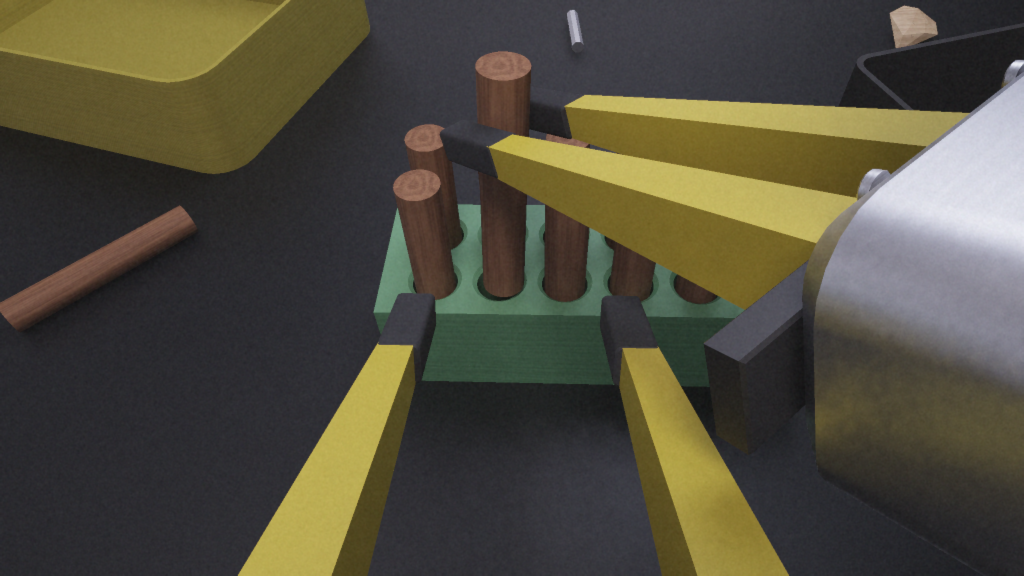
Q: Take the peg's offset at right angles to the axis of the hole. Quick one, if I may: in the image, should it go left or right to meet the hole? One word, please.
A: left
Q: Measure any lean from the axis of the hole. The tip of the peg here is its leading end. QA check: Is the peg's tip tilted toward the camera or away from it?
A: The tip is tilted 1.9° toward the camera.
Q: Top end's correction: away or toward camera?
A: toward
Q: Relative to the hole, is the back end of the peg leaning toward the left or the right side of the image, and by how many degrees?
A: Toward the right side, 2.5 degrees
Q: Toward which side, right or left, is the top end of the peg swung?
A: right
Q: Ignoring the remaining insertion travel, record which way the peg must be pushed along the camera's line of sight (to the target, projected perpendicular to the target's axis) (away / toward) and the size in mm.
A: Away, 2.0 mm
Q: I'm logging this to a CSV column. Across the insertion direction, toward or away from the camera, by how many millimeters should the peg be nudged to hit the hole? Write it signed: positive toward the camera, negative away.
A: -2.0
